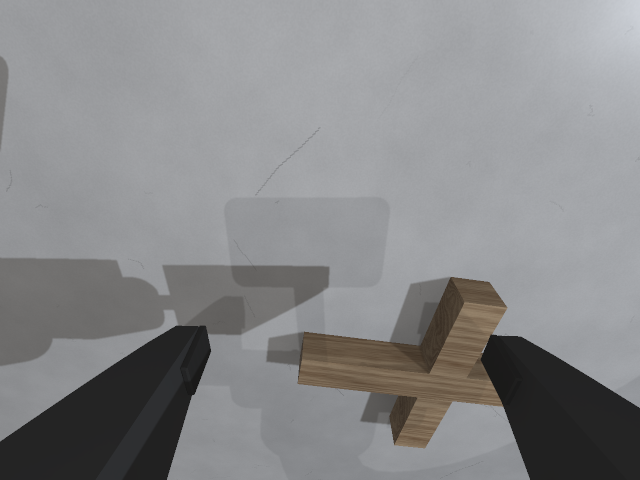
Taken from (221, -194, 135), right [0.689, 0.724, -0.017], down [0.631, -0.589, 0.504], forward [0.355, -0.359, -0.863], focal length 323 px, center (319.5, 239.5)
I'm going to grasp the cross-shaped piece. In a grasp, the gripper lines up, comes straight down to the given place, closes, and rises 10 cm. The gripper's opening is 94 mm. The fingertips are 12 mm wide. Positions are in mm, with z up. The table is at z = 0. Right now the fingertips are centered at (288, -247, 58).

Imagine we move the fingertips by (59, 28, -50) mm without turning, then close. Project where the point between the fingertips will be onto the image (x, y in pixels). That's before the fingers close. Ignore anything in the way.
(460, 300)

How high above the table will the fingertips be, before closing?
8 mm

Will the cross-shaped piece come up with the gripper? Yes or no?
Yes
